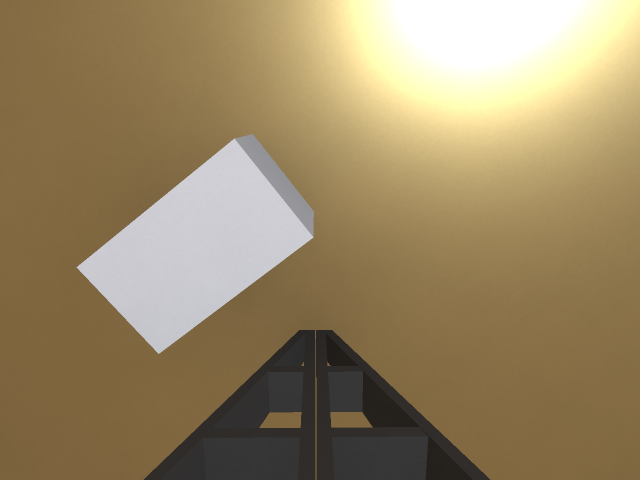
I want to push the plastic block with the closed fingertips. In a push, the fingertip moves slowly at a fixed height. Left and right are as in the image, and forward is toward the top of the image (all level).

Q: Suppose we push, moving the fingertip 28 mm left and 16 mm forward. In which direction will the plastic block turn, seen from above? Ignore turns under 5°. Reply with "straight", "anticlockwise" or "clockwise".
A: clockwise

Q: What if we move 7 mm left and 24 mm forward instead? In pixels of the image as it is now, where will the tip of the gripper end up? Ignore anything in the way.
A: (285, 243)
